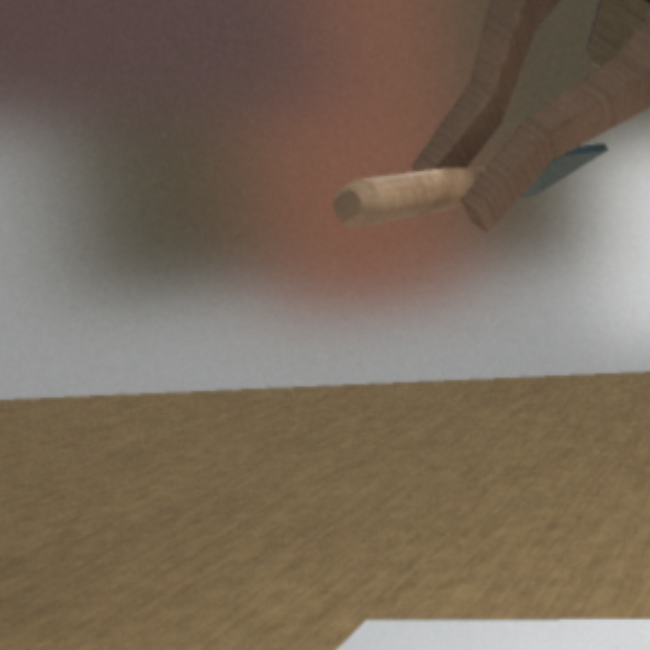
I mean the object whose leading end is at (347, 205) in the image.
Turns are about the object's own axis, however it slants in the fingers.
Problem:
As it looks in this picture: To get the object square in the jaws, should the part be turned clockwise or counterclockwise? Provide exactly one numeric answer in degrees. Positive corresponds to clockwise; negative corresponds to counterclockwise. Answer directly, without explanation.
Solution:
-29
